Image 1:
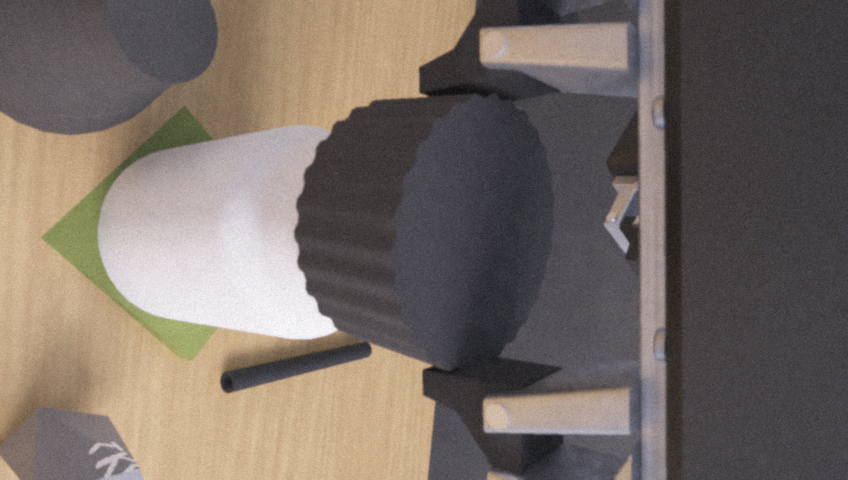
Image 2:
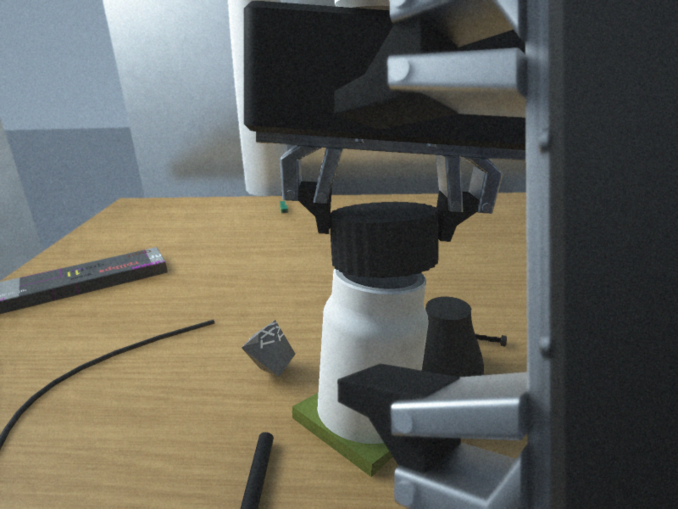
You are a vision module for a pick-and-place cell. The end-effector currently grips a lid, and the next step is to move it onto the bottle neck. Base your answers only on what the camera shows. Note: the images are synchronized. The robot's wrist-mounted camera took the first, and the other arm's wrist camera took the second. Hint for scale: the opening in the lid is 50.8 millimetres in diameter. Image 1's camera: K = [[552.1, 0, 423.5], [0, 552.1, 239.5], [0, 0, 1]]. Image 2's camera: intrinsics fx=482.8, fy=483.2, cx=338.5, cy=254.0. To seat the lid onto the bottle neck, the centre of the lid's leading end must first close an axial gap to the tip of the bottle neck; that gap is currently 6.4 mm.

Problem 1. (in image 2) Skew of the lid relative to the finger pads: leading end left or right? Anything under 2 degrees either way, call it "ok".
Right
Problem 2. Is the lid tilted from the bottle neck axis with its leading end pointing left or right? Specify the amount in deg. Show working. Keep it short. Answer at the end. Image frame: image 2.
Leading end at (384, 261)
20 mm back along its center line: (383, 224)
If it were straight, that would be at (388, 225)
The difference has a component of 5.0 px left
At about 1.92 px/mm, that's 5.0 / 1.92 = 2.6 mm
Its rear end leans asin(2.6 / 20) = 7° that way, so its leading end points right
Answer: Right, 7 degrees
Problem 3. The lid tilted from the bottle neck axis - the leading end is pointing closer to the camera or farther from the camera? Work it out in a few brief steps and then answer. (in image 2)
Leading end at (384, 261)
20 mm back along its center line: (383, 224)
If it were straight, that would be at (388, 225)
The difference has a component of 0.4 px farther from the camera
At about 0.5 px/mm, that's 0.4 / 0.5 = 0.8 mm
Its rear end leans asin(0.8 / 20) = 2° that way, so its leading end points closer to the camera
Answer: Closer
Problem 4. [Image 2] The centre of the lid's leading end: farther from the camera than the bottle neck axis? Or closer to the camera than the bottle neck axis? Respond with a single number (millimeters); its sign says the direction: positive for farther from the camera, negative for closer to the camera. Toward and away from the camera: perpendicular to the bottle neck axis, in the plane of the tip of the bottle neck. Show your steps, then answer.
Image 2: leading end at (384, 261), bottle neck at (379, 273)
Image 1: leading end at (393, 221), bottle neck at (379, 231)
Let g be the gap along the axis, d the offset away from image 2's camera, and s the offset to the right in image 2
s ≈ 1.9 mm
In image 2 it looks 6.9 mm out along the axis: 0.93 g + 0.36 d = 6.9
In image 1 it looks 3.3 mm out along the axis: 0.75 g - 0.66 d + 0.08 s = 3.3
Solving: g = 6.4 mm, d = 2.5 mm
Answer: 2.5
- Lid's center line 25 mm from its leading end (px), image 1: (479, 234)
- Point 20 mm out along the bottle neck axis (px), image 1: (445, 230)
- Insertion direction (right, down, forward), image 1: [-0.80, 0.00, 0.60]
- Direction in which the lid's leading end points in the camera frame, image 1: [-0.76, -0.12, 0.64]
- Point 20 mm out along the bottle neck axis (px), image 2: (383, 237)
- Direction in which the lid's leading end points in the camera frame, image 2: [0.06, 0.96, 0.27]
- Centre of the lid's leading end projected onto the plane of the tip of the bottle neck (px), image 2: (383, 272)
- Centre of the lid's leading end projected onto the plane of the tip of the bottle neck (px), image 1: (372, 222)
